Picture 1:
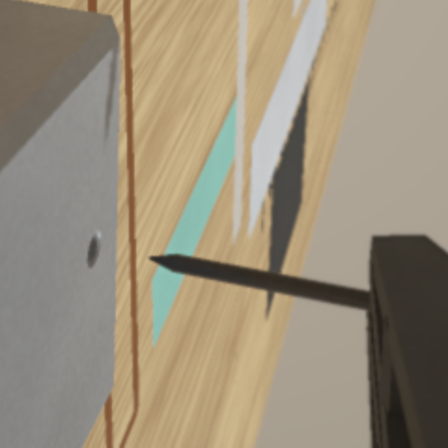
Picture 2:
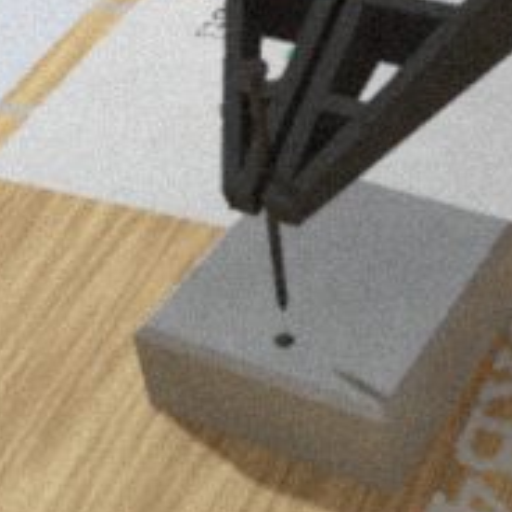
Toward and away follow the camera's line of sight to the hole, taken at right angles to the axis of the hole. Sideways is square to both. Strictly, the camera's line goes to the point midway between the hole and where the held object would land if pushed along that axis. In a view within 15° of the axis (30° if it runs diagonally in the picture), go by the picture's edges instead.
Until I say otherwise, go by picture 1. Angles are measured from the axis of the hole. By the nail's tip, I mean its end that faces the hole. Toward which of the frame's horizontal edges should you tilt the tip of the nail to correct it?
Toward the top edge

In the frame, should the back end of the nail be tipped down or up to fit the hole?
down
